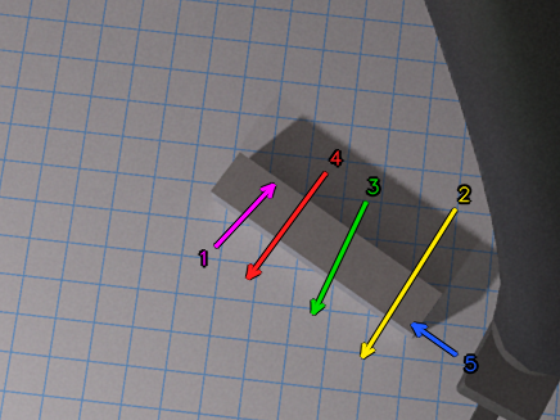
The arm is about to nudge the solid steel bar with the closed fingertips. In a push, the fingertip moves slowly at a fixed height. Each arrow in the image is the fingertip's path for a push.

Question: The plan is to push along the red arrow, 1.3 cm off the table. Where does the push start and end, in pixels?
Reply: From (325, 173) to (248, 277)

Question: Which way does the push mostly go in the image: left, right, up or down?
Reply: down

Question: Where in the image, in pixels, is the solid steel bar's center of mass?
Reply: (325, 246)

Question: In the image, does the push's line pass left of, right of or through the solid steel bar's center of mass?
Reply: Left of it

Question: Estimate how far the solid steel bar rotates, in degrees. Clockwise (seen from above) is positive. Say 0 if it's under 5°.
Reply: -45
